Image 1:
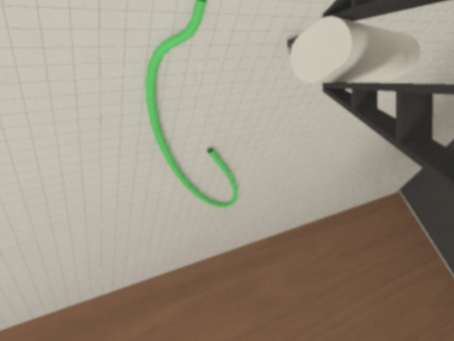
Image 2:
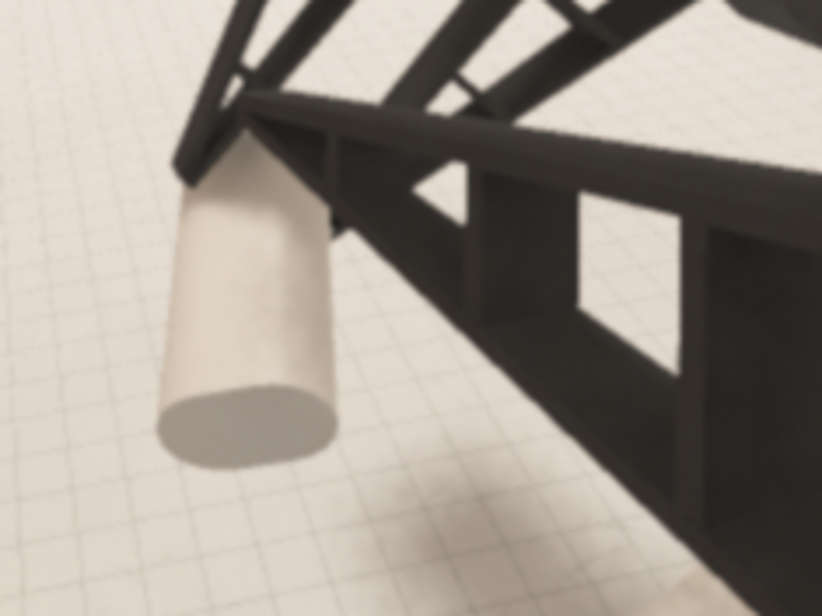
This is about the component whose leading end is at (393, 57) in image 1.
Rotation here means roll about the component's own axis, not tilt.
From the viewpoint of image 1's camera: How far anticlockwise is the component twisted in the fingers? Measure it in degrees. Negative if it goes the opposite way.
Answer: 27.6
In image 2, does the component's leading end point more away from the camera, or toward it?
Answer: Toward
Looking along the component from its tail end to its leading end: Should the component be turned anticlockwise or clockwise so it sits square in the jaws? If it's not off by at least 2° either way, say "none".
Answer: Clockwise
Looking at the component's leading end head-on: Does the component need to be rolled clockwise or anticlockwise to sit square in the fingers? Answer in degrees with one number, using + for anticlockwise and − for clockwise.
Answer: 27.6
